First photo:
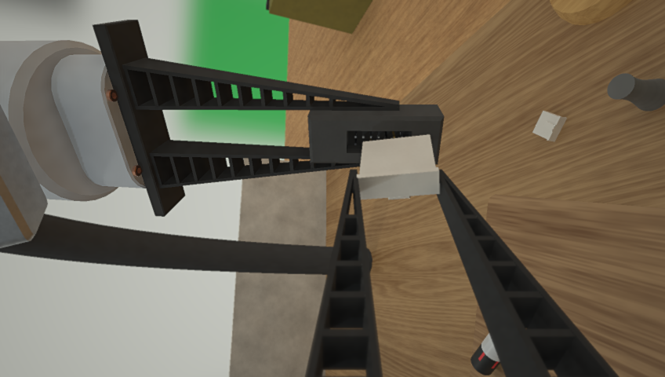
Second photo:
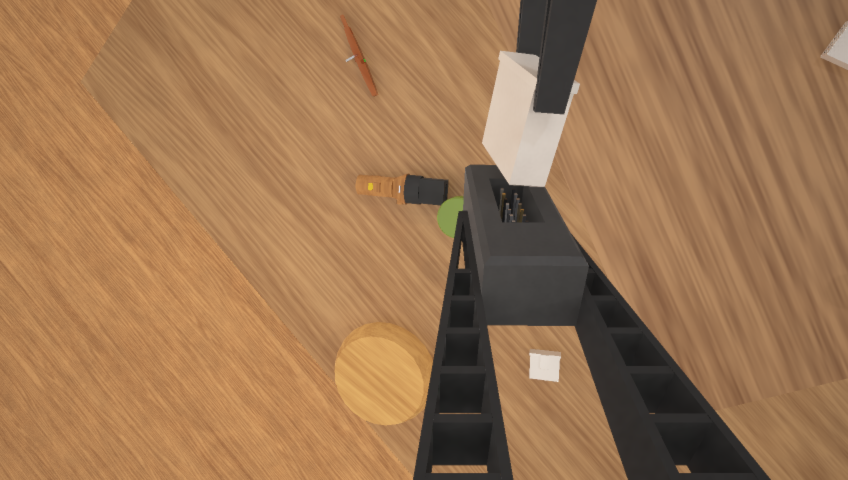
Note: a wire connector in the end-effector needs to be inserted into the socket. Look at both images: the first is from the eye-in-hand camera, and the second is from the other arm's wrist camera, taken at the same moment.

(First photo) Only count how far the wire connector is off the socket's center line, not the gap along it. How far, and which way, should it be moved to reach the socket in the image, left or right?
6 mm left
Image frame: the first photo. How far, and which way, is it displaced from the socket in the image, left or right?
6 mm right
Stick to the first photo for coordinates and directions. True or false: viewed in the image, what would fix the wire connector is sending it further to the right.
False
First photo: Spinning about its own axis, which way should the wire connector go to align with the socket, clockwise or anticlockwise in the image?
It should go clockwise.
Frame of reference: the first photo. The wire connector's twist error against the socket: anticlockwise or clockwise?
The twist error is anticlockwise.
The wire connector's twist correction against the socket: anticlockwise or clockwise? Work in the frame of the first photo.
The twist correction is clockwise.
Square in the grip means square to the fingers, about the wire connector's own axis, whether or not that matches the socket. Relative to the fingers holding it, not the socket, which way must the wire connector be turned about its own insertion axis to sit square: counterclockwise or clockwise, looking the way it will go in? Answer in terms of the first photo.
Clockwise
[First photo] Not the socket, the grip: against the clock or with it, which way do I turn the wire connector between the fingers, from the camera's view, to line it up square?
with
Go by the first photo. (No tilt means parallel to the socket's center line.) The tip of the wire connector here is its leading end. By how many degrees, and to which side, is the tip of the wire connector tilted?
4° to the right
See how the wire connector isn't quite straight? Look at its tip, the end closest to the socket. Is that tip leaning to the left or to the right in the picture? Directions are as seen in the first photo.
Right
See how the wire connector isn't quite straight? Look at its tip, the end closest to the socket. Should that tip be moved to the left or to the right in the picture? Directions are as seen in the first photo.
Left
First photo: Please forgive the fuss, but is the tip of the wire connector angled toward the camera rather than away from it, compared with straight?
Yes
